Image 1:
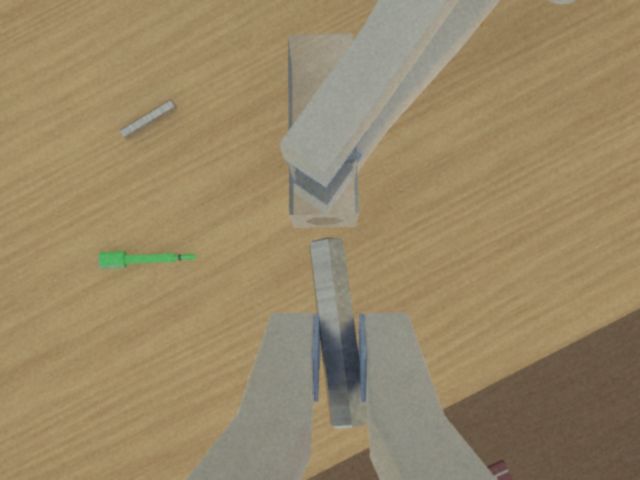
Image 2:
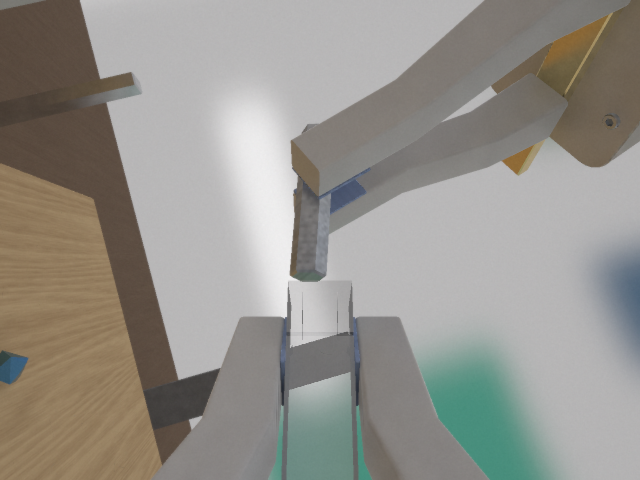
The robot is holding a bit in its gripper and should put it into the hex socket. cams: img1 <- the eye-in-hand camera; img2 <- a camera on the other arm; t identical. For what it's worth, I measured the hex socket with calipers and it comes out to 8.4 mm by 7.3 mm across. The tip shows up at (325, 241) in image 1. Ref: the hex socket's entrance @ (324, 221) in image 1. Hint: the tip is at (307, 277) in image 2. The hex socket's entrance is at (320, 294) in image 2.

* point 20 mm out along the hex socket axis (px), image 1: (326, 315)
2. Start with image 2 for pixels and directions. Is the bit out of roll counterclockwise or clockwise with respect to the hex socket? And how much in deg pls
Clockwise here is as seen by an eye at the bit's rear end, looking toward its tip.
23° counterclockwise
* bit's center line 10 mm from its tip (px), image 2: (310, 235)
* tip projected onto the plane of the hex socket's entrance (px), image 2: (307, 294)
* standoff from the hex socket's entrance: 3.9 mm
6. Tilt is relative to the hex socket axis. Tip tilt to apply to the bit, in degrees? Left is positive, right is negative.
-3°
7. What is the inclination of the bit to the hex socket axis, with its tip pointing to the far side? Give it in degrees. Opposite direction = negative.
+6
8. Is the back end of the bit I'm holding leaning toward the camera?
Yes.
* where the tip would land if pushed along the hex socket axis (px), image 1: (325, 223)
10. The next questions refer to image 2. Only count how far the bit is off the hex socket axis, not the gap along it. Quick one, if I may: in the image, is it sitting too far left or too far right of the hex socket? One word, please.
left
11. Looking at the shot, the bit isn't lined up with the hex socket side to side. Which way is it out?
Left
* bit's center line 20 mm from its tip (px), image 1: (337, 334)
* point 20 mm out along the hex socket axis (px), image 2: (320, 214)
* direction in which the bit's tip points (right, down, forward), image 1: [-0.12, -0.96, 0.24]
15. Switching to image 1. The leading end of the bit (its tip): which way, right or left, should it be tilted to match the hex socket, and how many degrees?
Right, 6°
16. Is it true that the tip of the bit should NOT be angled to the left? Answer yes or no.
yes
